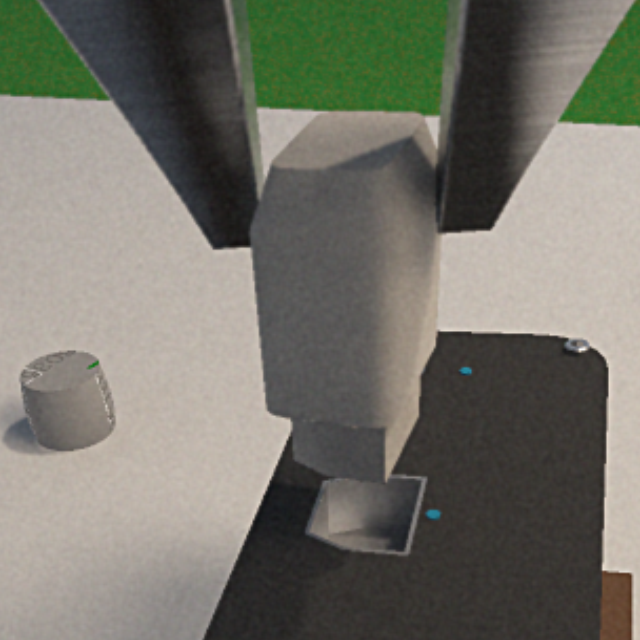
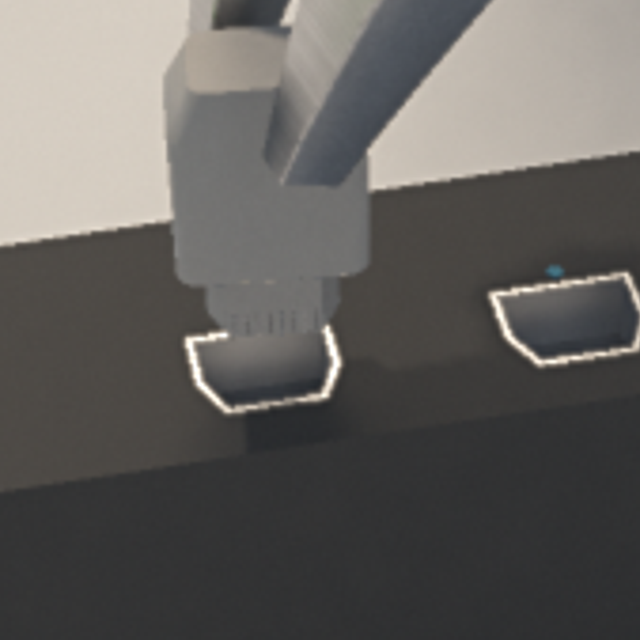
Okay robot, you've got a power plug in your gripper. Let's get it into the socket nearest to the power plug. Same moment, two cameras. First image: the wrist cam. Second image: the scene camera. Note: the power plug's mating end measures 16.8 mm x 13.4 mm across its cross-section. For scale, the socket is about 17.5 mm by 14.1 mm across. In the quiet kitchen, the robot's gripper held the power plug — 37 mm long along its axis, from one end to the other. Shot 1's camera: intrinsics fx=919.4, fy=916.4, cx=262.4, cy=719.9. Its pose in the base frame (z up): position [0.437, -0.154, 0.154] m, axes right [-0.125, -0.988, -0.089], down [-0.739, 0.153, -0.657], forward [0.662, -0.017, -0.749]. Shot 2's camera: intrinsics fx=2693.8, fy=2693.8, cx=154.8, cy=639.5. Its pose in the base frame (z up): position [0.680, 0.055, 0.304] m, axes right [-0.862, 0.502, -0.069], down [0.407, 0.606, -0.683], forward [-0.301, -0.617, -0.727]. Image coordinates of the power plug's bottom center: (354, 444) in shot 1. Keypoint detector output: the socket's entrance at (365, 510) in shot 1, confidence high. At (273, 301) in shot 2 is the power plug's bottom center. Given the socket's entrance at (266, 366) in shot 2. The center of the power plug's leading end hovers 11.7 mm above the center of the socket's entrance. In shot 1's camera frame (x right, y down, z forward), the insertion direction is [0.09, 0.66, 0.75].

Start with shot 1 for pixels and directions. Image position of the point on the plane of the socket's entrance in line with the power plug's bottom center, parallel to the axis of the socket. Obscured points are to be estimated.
(355, 514)
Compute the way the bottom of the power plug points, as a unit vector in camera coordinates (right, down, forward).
[0.09, 0.66, 0.75]
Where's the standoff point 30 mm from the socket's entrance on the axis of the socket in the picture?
(364, 307)
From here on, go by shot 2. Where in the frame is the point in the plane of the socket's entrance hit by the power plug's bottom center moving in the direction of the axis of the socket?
(276, 371)
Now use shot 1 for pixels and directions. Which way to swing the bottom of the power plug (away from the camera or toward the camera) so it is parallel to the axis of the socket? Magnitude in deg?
0°
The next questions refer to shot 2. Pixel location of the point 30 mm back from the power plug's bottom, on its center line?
(263, 106)
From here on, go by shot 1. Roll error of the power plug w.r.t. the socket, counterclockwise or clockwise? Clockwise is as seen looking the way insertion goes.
clockwise
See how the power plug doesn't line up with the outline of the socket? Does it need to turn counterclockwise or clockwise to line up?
counterclockwise
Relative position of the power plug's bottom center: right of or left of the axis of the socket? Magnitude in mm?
left, 1.4 mm
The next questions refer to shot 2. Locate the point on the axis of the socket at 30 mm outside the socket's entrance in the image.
(256, 180)
